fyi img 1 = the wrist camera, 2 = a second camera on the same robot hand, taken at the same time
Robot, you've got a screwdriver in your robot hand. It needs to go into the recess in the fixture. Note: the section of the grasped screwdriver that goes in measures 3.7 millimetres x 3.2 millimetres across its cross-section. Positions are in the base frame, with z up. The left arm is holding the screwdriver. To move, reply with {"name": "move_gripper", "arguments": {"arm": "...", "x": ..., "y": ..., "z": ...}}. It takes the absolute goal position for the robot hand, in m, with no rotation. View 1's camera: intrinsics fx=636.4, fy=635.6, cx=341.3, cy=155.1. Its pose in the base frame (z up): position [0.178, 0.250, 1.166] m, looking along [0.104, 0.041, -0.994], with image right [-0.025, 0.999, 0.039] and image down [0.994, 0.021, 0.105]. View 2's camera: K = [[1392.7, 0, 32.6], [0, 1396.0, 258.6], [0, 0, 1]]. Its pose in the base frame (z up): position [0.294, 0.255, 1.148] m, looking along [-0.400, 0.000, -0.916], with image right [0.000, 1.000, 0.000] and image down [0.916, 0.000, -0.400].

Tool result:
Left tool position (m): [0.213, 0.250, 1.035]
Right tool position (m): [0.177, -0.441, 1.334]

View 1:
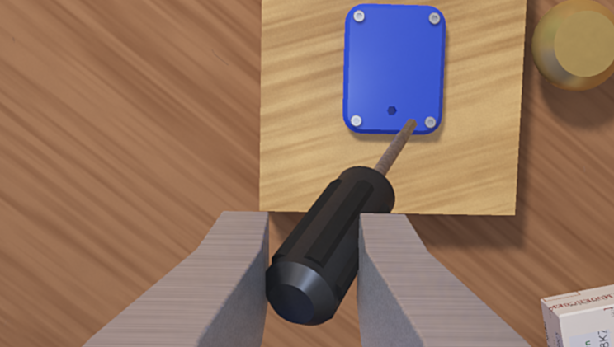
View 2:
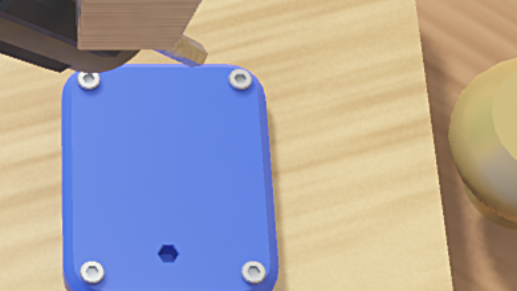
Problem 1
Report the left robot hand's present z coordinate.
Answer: 1.035
